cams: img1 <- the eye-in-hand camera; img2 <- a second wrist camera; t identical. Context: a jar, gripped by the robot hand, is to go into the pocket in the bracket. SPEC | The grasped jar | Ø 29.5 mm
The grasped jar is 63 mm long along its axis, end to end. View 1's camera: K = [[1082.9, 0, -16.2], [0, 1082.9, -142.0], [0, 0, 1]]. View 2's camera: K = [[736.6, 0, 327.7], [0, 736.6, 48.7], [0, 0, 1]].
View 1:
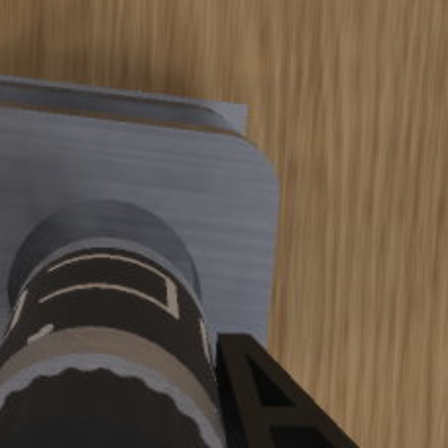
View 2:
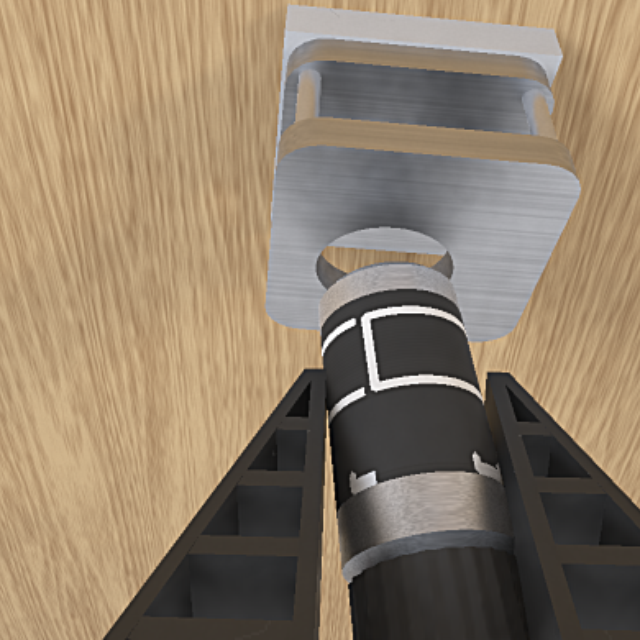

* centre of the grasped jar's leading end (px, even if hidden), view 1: [108, 333]
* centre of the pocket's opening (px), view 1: [103, 298]
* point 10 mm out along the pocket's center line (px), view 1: [109, 320]
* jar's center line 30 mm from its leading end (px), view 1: [101, 418]
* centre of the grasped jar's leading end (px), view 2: [385, 296]
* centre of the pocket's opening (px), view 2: [384, 269]
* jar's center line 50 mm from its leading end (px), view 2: [432, 569]
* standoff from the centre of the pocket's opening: 8.2 mm
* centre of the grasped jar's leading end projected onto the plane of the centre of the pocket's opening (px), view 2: [384, 263]
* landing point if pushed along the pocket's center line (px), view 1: [104, 314]

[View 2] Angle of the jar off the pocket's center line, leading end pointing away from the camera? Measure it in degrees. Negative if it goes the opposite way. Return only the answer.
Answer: -0.7

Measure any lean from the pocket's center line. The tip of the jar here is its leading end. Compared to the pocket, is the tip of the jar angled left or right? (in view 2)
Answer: Left.

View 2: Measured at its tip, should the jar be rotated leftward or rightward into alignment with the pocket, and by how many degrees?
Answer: Rightward, 6.8°

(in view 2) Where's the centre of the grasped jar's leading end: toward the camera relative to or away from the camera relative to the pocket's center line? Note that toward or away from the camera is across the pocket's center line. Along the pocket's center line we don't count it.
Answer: toward
